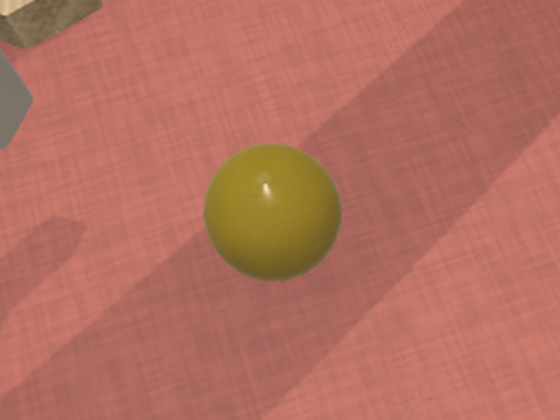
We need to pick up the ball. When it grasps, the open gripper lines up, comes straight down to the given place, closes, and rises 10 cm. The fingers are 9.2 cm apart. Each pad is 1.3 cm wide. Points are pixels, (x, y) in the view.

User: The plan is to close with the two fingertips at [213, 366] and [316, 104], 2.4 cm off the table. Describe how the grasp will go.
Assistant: It's held firmly, and lifts cleanly.
